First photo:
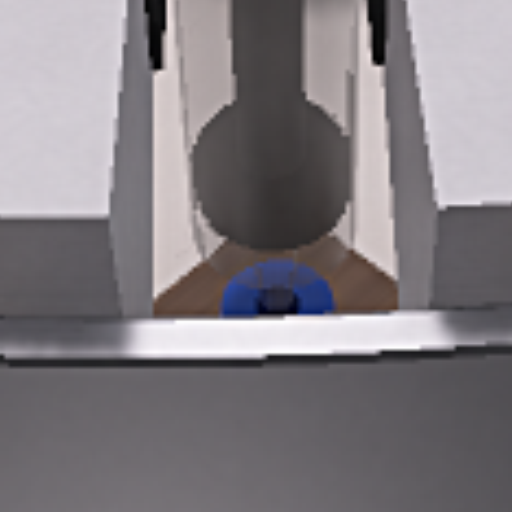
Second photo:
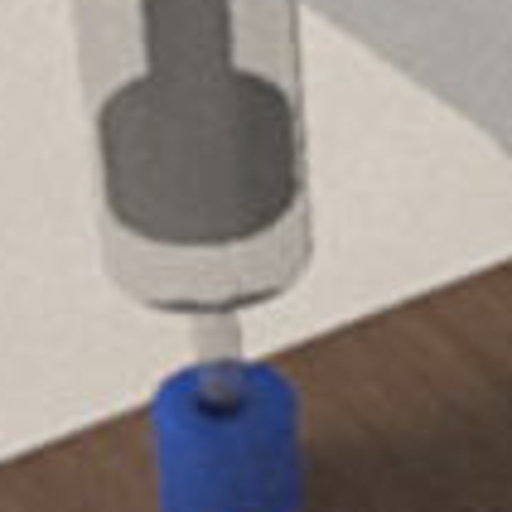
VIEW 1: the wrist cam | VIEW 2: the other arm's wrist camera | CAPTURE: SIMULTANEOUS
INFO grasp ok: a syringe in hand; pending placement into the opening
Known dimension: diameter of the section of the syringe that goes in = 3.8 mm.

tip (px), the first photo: [276, 296]
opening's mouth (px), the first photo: [277, 304]
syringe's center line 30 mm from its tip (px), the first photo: [270, 104]
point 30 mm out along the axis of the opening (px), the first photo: [272, 121]
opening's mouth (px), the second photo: [223, 403]
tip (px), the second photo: [220, 388]
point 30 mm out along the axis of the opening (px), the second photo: [200, 50]
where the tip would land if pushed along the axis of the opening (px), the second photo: [221, 403]
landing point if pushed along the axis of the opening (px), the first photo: [276, 304]
